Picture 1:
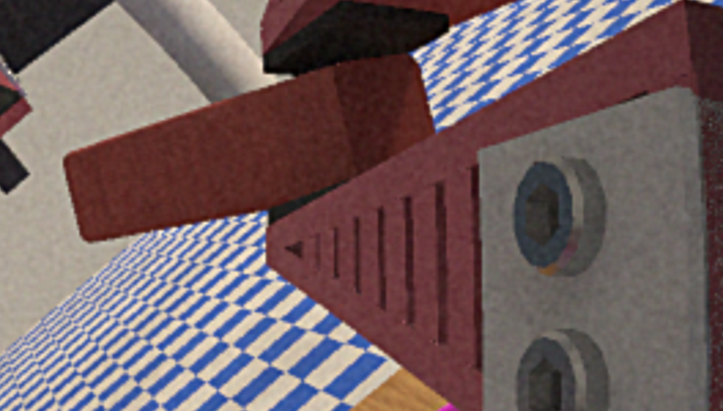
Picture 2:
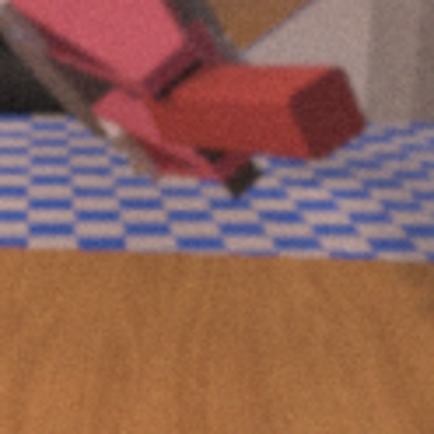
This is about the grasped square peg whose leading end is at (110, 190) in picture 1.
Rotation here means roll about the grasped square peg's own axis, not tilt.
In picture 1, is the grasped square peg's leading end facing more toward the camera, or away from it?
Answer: away

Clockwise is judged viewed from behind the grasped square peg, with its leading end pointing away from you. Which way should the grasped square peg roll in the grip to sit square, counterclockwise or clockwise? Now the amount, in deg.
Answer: clockwise, 16°

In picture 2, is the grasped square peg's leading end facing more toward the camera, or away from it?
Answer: toward
